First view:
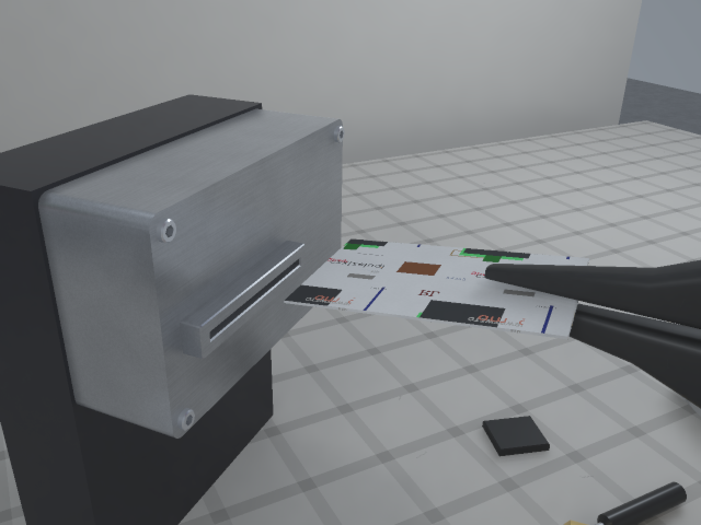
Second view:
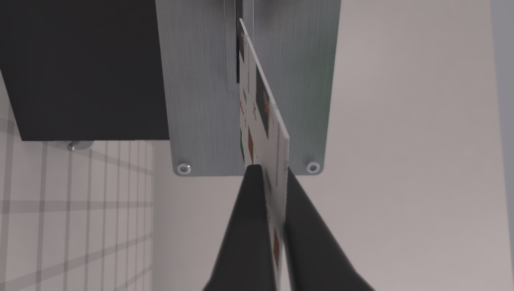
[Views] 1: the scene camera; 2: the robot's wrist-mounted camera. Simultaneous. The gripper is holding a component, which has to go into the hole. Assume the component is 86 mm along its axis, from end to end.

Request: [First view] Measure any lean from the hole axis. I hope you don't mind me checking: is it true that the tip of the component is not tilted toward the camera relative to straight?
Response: Yes

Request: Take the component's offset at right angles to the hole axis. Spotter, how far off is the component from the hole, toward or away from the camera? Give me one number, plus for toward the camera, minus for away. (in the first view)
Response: -22.1 mm

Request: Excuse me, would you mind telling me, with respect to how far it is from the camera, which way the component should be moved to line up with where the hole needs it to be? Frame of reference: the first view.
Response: Nearer the camera

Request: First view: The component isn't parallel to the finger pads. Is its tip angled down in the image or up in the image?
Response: Down

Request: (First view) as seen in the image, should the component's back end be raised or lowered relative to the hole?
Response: it should be lowered.

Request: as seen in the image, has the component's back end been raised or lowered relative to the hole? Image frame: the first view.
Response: it's been raised.

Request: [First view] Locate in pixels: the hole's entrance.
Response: (260, 295)

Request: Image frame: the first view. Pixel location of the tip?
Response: (320, 267)

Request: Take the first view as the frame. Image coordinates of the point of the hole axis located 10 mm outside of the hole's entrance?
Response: (287, 301)

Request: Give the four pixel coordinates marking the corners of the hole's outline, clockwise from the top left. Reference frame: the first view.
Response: (210, 332), (299, 258), (300, 265), (211, 340)

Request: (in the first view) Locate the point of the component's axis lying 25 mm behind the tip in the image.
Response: (387, 274)

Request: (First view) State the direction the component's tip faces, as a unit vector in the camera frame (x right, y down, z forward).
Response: [-0.91, -0.09, 0.40]

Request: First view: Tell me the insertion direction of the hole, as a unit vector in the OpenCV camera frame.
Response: [-0.91, -0.19, 0.37]

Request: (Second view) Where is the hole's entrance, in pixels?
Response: (239, 14)

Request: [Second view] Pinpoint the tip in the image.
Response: (240, 87)

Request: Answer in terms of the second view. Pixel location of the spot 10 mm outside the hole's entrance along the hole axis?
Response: (239, 22)

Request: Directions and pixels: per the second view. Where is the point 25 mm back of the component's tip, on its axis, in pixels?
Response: (248, 116)

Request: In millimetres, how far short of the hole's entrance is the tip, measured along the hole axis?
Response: 9.0 mm

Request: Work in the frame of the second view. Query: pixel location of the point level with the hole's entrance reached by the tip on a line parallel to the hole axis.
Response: (240, 78)

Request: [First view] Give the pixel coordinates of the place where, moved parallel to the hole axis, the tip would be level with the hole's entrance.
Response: (297, 262)

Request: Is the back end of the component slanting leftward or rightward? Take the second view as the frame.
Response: It slants rightward.

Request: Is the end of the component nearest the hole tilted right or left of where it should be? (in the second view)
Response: left
